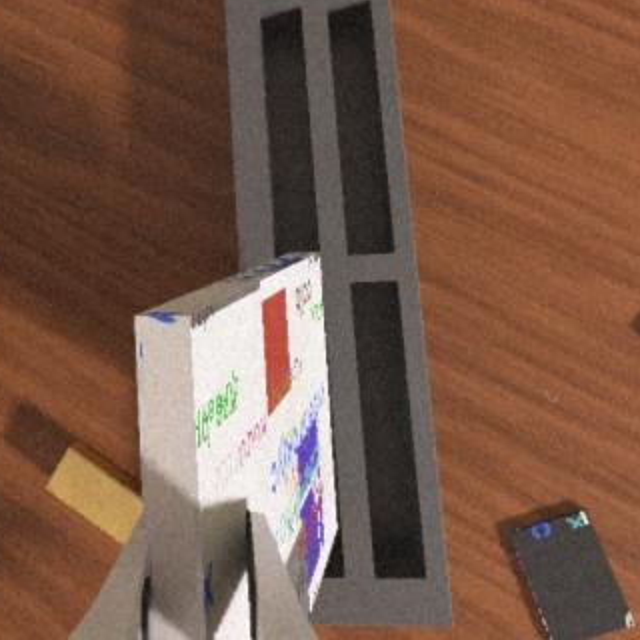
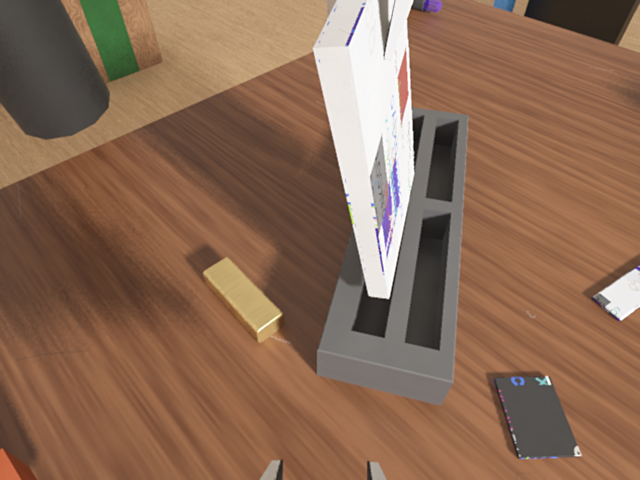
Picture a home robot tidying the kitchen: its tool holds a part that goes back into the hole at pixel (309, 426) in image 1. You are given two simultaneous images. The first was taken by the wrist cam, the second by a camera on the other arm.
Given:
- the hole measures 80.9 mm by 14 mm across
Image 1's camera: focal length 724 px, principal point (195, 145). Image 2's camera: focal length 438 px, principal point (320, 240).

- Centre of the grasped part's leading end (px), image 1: (312, 387)
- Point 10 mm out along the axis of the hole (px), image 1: (309, 432)
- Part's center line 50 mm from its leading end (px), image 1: (273, 447)
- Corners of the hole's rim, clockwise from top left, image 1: (276, 286), (322, 283), (345, 578), (294, 577)
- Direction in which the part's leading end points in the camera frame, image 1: [0.32, 0.06, 0.95]
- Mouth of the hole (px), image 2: (383, 260)
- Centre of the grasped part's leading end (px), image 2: (393, 227)
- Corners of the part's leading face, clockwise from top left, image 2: (397, 170), (414, 171), (388, 298), (368, 295)
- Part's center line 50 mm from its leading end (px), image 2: (384, 145)
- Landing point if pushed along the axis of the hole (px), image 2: (391, 242)
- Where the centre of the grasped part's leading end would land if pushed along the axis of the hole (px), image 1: (312, 382)
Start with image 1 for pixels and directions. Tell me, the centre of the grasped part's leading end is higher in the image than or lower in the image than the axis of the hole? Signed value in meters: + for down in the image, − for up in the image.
-0.0121
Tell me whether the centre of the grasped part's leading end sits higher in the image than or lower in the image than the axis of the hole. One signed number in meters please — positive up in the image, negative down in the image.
0.0121
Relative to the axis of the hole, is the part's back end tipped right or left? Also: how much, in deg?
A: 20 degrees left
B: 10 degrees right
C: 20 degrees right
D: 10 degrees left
D
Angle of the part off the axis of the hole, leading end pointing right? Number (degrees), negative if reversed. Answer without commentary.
10
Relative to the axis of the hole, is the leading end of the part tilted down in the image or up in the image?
Up
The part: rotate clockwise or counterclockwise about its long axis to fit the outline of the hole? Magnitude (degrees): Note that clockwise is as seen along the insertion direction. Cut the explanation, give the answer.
Counterclockwise, 1 degree
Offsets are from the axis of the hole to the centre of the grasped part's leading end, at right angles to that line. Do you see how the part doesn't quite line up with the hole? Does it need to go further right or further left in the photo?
It needs to go further left.
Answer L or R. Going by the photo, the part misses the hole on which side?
R
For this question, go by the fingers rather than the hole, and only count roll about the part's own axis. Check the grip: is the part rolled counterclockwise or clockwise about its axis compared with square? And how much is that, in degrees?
Counterclockwise, 3 degrees
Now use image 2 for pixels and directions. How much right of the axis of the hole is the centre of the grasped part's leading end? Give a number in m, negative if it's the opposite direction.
0.0021
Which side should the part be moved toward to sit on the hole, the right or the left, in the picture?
left
